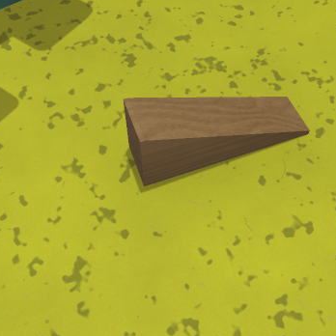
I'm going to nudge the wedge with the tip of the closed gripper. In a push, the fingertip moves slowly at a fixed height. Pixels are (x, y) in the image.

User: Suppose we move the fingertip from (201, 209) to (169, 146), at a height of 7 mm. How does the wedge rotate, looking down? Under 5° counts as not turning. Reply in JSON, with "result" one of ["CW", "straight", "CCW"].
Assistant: {"result": "CW"}
